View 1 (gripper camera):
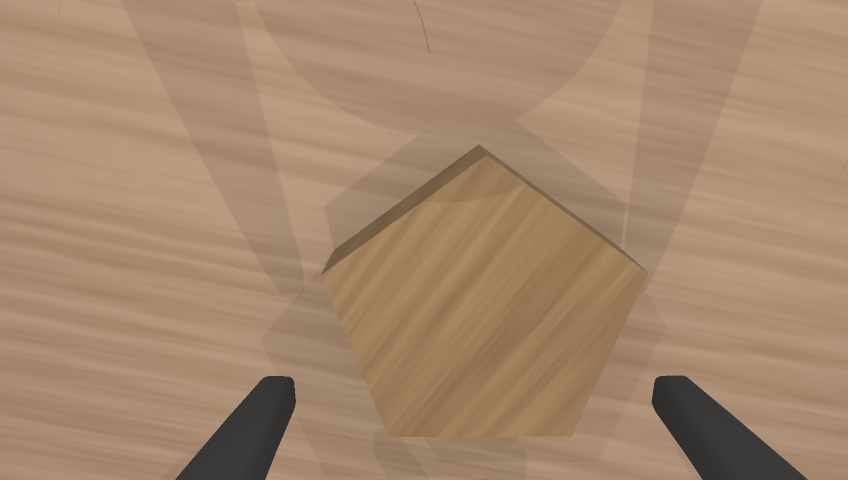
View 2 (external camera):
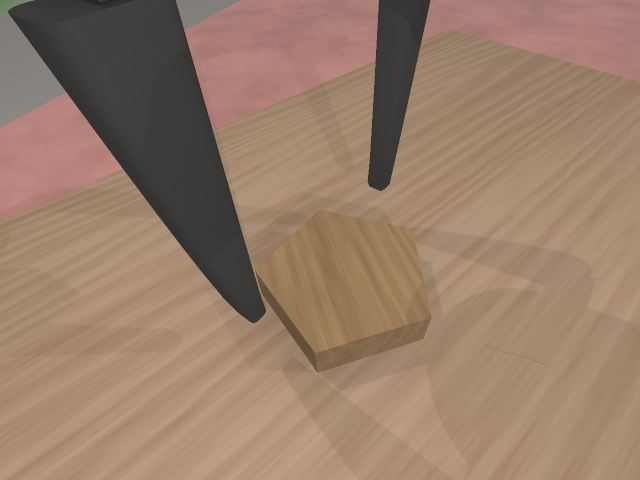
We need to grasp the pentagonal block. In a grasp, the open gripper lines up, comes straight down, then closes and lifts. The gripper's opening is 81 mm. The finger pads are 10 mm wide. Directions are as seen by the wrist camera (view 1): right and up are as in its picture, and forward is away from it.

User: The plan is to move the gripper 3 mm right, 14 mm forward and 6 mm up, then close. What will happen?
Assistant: It's held firmly, and lifts cleanly.

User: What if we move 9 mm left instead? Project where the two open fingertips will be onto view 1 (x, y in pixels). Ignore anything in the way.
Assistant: (253, 391) and (611, 391)

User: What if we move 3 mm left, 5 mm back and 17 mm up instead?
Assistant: (274, 320) and (649, 319)

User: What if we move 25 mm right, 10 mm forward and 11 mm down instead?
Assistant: (406, 424) and (739, 424)

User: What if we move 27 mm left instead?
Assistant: (175, 391) and (532, 391)
